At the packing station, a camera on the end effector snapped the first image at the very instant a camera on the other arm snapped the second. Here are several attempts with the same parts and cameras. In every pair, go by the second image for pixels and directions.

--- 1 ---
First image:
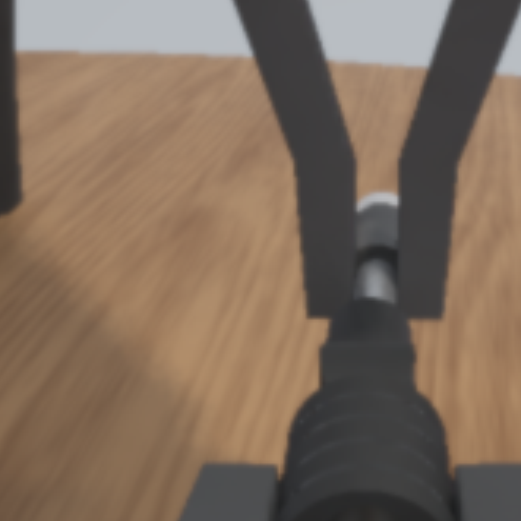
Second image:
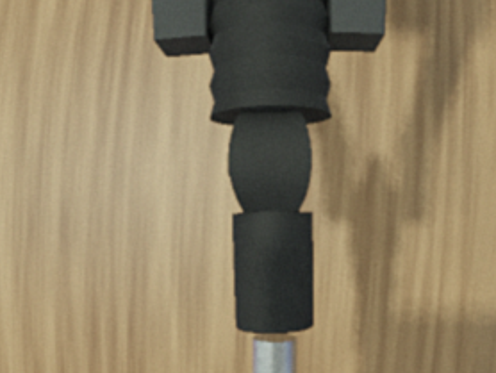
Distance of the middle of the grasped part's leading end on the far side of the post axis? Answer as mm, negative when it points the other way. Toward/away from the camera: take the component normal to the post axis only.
-2.9

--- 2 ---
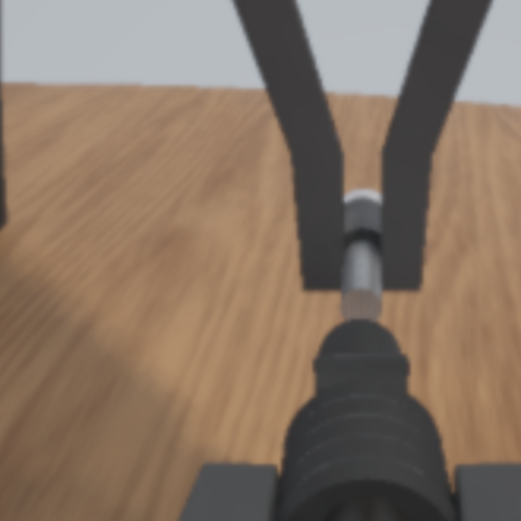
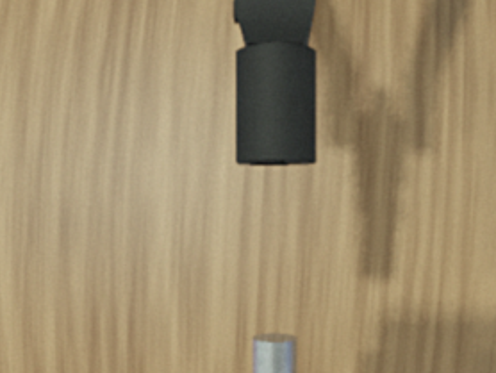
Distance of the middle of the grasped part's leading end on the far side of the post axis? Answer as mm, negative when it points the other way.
-1.9
